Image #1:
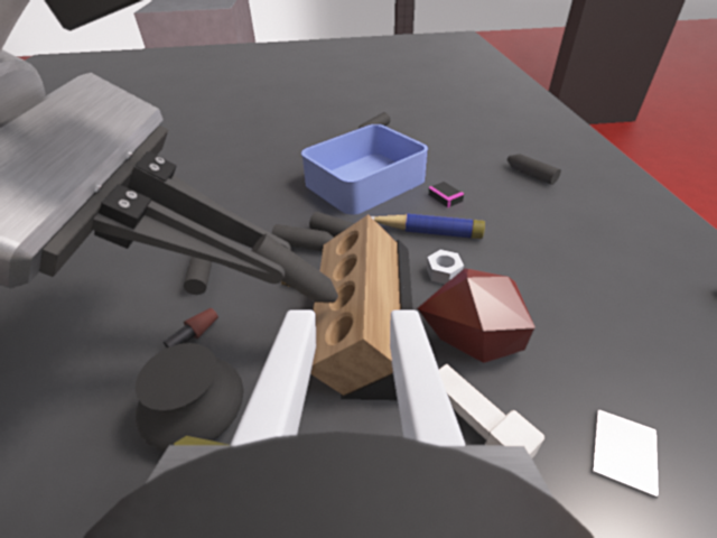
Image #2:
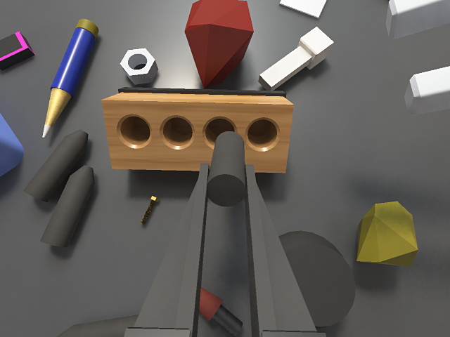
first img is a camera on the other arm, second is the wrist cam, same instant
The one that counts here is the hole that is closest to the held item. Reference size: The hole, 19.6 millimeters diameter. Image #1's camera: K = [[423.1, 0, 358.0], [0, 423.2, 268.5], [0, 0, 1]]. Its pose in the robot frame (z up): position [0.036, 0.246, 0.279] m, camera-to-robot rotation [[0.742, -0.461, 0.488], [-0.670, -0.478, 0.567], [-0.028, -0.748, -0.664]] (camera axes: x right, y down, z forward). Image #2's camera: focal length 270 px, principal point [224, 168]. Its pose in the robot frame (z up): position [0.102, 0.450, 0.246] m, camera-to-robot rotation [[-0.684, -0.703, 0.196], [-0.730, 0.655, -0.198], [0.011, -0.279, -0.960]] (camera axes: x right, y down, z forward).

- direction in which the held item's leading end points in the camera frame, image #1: [0.74, 0.55, 0.39]
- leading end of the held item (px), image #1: [335, 298]
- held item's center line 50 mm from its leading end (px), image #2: [226, 179]
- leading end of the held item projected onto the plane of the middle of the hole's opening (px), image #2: [230, 135]
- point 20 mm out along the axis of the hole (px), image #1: [321, 277]
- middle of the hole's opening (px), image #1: [342, 295]
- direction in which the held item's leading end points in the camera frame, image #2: [0.05, -0.50, 0.86]
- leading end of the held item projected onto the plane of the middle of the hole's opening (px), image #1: [340, 303]
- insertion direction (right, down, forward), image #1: [0.65, 0.58, 0.48]
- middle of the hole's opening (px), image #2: [220, 133]

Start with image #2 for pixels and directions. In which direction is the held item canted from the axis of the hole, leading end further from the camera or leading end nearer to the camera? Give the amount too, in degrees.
nearer, 7°

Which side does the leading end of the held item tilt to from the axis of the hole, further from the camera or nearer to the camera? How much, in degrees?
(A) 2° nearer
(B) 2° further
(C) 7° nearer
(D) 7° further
C
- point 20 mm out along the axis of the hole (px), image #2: [219, 143]
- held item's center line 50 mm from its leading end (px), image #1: [270, 255]
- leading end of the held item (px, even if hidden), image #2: [230, 137]

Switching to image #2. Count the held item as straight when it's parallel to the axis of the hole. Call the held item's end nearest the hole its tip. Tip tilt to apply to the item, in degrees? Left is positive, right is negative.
+2°

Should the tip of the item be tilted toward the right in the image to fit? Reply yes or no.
no

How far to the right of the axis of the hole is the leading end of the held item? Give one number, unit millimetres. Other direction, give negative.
7

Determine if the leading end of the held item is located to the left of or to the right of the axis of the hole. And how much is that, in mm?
right, 7 mm

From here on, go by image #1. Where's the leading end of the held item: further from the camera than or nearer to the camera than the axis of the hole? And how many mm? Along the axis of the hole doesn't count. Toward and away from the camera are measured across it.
nearer, 5 mm
